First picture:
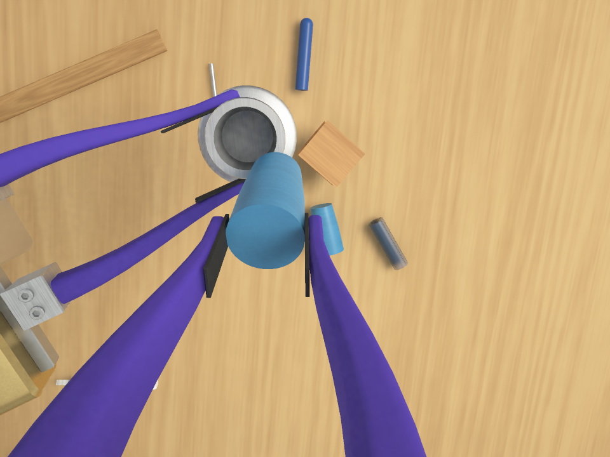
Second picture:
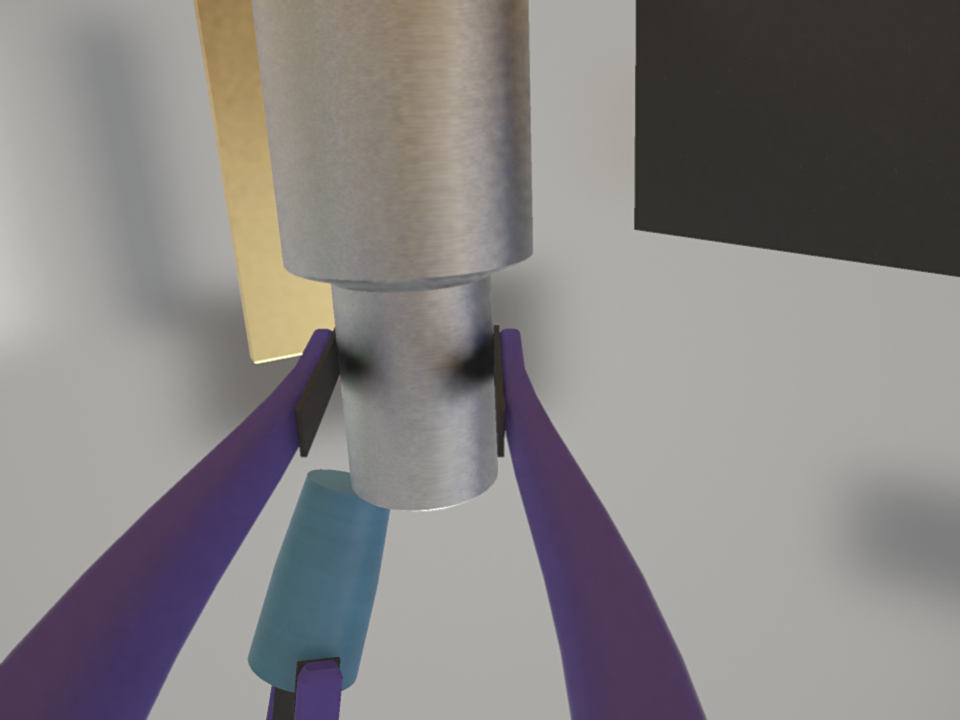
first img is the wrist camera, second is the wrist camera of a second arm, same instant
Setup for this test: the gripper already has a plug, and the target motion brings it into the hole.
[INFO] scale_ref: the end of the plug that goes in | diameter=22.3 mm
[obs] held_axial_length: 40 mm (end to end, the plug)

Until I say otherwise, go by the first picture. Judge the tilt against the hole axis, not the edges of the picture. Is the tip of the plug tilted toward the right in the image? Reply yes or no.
yes
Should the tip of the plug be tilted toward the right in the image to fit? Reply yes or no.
no
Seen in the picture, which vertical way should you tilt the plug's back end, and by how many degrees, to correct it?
Up, 22°
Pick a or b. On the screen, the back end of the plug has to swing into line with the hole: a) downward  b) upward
b
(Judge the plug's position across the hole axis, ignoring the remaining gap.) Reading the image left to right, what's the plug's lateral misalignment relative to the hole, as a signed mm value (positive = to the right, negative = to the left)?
+11.2 mm
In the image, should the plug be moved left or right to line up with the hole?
Left
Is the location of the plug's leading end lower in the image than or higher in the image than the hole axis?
Lower
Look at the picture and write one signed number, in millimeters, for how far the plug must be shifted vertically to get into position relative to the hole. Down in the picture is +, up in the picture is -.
-13.1 mm
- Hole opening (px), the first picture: (245, 138)
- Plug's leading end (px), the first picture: (276, 175)
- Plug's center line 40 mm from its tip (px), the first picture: (265, 237)
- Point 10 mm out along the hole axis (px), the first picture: (244, 139)
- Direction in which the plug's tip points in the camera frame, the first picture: [0.03, -0.55, 0.83]
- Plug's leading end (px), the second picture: (350, 482)
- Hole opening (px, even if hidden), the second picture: (425, 475)
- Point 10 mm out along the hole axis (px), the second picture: (427, 518)
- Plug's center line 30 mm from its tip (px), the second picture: (315, 617)
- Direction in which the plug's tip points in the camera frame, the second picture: [0.25, -0.97, -0.03]
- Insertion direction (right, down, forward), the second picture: [-0.04, -0.95, -0.30]
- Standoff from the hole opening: 3.7 mm
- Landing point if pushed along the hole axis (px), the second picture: (349, 467)
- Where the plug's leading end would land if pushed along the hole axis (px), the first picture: (276, 174)
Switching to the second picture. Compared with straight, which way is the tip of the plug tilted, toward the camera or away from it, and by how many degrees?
Away from the camera, 13°
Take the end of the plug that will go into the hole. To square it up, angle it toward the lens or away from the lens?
Toward the lens
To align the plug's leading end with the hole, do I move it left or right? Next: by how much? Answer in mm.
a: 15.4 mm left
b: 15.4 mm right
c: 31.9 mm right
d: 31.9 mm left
b
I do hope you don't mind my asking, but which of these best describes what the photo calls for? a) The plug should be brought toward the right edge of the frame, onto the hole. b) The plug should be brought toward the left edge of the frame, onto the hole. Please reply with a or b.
a
